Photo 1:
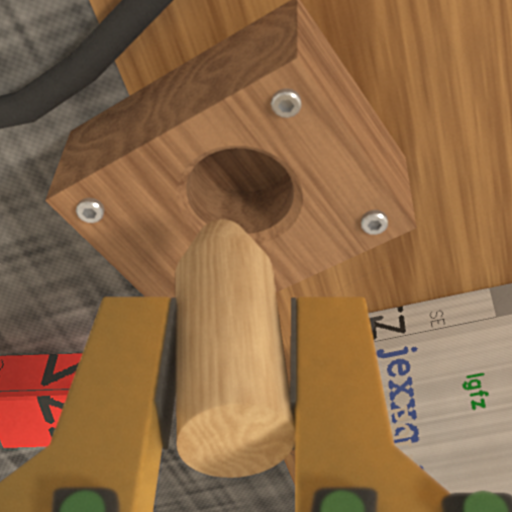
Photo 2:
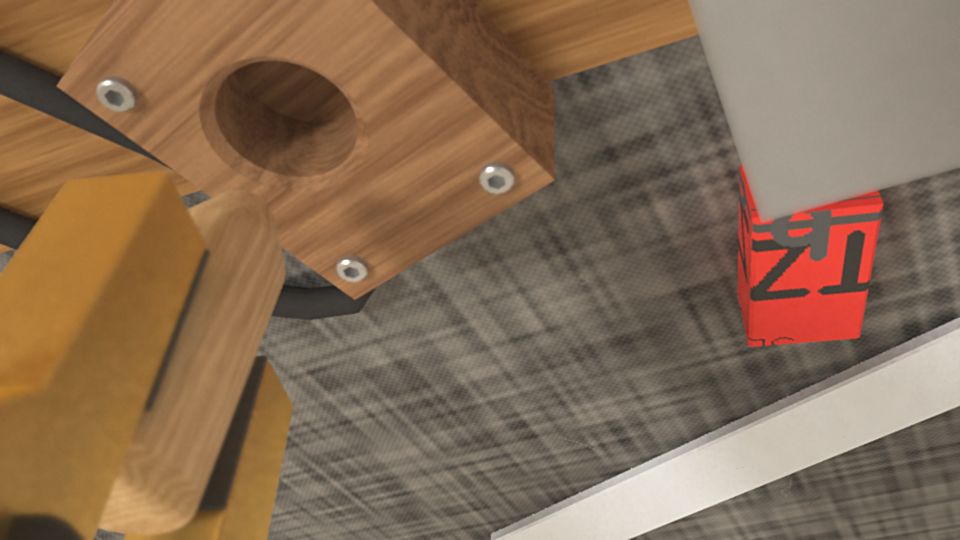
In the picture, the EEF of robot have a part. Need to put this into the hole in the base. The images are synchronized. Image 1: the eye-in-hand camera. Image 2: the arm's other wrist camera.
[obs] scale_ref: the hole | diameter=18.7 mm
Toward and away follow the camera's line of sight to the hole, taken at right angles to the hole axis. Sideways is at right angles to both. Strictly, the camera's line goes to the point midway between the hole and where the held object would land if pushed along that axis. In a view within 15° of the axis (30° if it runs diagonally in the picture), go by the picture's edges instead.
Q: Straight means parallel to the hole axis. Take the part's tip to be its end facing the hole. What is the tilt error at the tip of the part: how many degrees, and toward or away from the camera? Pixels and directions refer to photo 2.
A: 5° away from the camera
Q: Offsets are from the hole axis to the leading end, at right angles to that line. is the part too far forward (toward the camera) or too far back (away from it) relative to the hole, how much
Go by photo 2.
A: too far back, 3.2 mm
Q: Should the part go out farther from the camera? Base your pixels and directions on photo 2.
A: No
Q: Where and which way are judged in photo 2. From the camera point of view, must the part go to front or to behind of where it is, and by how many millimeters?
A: To front, 3.2 mm
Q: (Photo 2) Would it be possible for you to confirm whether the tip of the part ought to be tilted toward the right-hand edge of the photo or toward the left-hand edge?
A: It ought to be tilted toward the left-hand edge.
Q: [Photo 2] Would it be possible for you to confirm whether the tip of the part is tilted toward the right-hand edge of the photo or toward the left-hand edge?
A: It is tilted toward the right-hand edge.
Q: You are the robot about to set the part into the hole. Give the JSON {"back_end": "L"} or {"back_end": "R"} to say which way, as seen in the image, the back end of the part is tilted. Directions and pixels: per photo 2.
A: {"back_end": "L"}
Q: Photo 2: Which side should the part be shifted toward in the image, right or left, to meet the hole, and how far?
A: Right, 1.2 mm
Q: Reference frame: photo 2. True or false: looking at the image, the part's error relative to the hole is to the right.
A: False
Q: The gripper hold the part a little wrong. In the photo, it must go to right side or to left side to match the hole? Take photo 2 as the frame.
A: Right side
